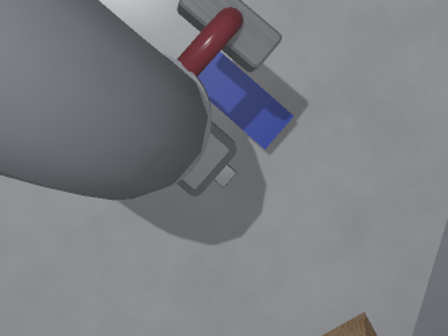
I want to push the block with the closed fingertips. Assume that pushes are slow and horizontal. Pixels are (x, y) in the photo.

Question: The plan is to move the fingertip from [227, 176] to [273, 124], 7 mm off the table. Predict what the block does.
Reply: It slides, and turns counterclockwise by about 30° (seen from above).
